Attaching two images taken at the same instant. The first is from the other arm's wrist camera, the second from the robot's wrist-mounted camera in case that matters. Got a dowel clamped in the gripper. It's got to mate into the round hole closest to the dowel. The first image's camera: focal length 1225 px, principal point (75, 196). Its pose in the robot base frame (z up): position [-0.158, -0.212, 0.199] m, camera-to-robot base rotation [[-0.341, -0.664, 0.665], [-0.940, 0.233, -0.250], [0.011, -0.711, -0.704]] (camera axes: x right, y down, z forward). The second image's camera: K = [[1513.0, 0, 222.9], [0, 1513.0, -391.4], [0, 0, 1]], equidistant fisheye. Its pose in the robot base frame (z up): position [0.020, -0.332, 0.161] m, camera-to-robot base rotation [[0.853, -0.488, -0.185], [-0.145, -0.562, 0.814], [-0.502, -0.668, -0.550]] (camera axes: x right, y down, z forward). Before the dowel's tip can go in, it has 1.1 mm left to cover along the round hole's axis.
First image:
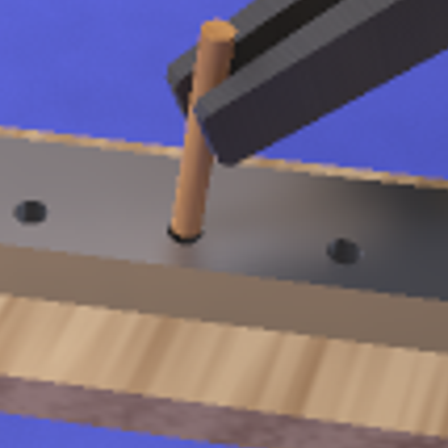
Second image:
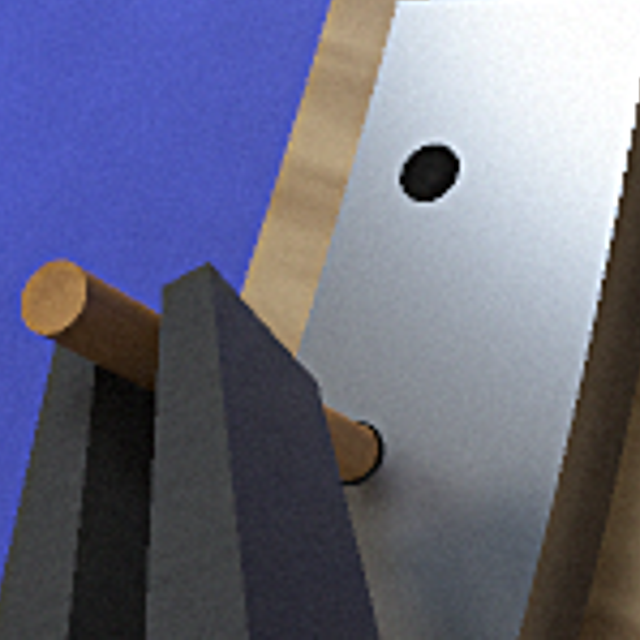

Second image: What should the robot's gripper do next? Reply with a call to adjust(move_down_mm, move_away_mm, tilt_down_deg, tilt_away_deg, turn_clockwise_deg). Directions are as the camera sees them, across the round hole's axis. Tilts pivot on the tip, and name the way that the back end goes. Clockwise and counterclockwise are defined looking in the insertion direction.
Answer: adjust(0.0, 0.4, -2, 1, 0)
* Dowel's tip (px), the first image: (186, 226)
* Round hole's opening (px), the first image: (185, 231)
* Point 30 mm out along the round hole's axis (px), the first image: (199, 99)
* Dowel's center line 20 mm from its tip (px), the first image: (200, 140)
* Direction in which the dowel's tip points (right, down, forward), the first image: [-0.05, 0.71, 0.70]
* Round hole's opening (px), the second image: (352, 453)
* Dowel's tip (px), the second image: (349, 452)
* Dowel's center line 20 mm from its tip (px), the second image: (229, 391)
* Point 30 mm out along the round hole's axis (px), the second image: (163, 342)
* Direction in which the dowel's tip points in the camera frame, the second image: [0.51, 0.64, 0.58]
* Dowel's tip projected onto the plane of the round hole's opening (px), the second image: (355, 455)
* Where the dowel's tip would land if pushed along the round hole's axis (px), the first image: (186, 230)
